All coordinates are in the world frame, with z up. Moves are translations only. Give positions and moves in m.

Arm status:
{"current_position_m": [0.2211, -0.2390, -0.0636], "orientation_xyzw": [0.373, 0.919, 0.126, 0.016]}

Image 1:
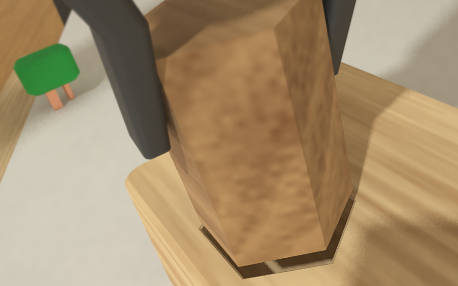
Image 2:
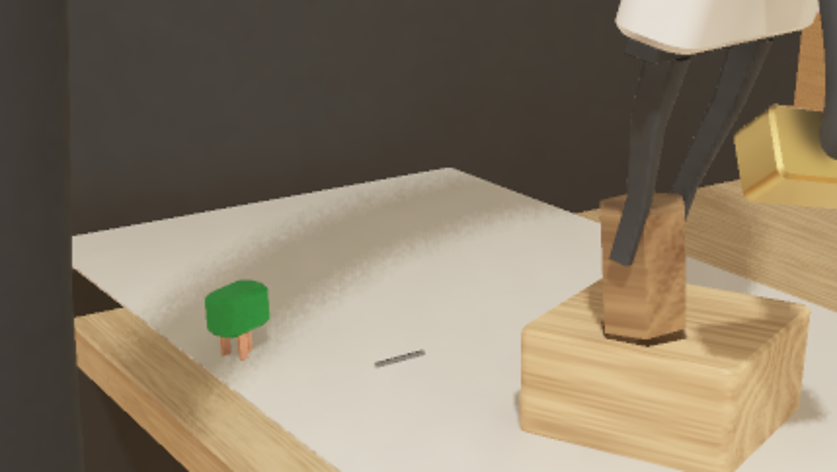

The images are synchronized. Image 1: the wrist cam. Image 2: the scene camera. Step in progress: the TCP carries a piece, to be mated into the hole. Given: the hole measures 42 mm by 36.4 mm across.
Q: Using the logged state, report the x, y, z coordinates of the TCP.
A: [0.2211, -0.2390, -0.0636]
